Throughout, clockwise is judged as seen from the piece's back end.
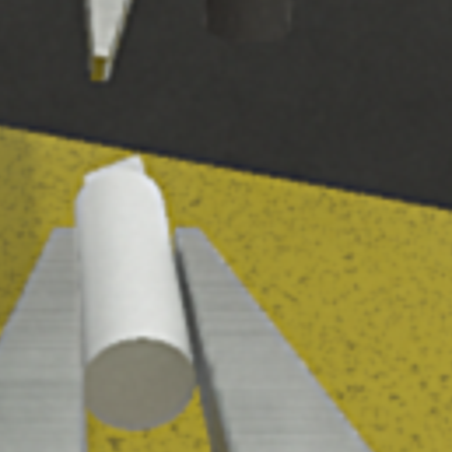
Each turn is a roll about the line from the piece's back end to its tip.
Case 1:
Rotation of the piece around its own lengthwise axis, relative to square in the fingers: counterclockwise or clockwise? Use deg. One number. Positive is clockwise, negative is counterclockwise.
-23
